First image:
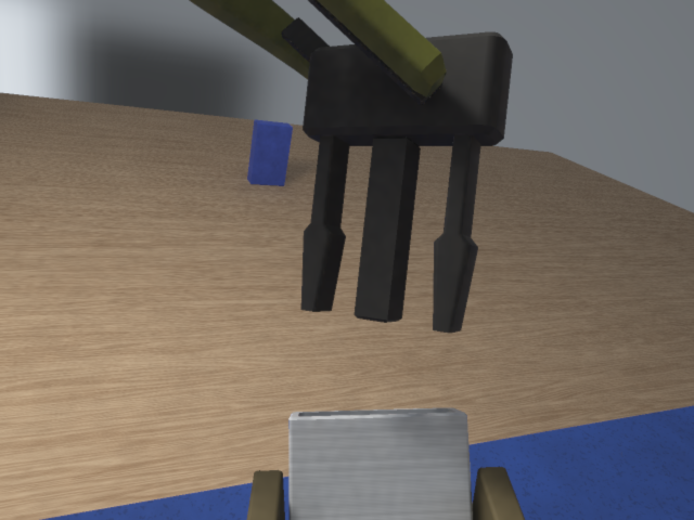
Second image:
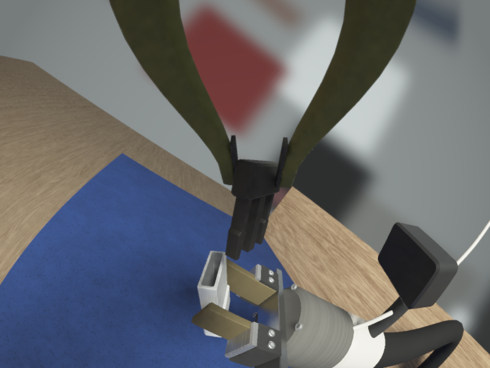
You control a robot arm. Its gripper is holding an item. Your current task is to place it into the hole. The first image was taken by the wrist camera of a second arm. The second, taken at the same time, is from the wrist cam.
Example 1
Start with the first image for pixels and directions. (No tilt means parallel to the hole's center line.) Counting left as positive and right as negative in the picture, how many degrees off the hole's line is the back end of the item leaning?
-7.9°

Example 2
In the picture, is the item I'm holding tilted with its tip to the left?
Yes

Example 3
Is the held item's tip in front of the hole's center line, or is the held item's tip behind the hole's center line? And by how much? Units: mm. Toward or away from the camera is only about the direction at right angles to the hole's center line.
18 mm in front

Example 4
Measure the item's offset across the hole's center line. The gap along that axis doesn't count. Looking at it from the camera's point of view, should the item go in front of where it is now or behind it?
behind

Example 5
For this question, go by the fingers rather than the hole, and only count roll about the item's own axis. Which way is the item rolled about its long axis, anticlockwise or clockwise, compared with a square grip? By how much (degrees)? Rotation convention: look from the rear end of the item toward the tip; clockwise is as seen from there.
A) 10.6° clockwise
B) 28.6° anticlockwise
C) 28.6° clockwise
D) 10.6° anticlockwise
C

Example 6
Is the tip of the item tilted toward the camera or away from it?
away

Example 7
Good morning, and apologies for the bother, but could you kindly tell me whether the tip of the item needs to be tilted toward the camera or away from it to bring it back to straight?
Toward

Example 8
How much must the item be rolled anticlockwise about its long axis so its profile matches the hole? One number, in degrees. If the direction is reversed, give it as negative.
29.2
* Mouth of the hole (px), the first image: [376, 412]
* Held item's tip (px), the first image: [378, 319]
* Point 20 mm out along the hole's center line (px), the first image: [372, 305]
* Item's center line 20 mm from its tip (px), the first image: [391, 195]
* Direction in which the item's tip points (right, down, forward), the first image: [-0.11, 0.99, -0.01]
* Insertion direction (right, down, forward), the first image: [0.02, 0.99, -0.16]
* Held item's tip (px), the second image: [245, 248]
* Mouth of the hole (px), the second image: [212, 267]
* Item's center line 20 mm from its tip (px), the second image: [253, 211]
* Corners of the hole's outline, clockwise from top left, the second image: [212, 251], [223, 253], [214, 286], [200, 285]
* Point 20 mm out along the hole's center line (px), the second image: [210, 238]
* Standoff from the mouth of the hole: 16 mm
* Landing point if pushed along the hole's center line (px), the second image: [244, 271]
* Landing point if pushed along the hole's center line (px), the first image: [381, 424]

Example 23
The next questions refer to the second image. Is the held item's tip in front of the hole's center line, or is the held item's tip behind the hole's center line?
In front
